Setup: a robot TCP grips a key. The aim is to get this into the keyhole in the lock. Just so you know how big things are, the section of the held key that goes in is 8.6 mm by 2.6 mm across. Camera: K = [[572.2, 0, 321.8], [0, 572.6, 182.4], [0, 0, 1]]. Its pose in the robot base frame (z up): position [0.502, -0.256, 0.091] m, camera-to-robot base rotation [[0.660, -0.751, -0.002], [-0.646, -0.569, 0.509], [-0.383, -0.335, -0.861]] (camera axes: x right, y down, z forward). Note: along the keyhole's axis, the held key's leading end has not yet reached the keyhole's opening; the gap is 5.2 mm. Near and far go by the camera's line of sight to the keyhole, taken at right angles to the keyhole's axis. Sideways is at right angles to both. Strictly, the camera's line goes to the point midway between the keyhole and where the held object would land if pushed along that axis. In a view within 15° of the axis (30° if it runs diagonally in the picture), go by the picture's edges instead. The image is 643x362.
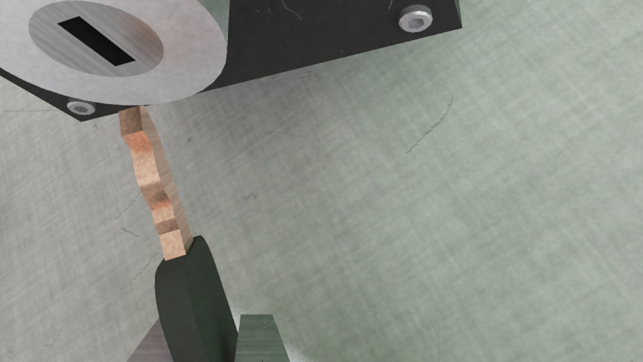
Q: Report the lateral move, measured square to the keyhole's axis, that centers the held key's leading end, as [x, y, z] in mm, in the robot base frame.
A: [0.1, -0.1, 6.7]
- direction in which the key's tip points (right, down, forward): [-0.28, -0.95, -0.15]
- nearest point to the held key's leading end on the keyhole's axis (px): (92, 81)

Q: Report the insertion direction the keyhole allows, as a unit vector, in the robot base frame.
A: [0.69, 0.73, 0.00]
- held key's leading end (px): (131, 108)
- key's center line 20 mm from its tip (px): (183, 260)

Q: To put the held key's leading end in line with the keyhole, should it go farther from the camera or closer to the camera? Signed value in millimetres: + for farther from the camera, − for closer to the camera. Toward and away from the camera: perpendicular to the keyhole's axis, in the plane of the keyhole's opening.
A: -4.9

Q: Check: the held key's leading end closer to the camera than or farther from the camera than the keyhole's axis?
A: farther
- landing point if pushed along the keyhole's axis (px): (136, 72)

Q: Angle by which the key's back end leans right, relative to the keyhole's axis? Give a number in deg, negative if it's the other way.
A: 26

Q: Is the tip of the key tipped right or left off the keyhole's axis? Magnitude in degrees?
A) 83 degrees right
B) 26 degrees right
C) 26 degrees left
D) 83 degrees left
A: C
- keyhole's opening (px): (98, 42)
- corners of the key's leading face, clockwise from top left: (118, 111), (139, 105), (144, 105), (123, 111)
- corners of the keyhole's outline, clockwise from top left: (56, 23), (79, 15), (136, 60), (115, 66)

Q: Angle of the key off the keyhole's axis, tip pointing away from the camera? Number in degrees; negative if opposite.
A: -23

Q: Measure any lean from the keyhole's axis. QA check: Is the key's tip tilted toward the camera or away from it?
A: The tip is tilted 23° toward the camera.

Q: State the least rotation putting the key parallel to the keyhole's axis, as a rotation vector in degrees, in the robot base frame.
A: [-24, 23, -4]
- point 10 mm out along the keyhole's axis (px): (86, 119)

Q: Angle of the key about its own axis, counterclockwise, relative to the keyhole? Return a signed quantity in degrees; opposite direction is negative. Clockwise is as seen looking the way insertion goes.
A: -24

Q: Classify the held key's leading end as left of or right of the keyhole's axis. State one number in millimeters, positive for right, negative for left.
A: 4.6

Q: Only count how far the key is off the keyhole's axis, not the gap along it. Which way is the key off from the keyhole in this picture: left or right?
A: right
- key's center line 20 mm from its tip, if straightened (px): (111, 270)
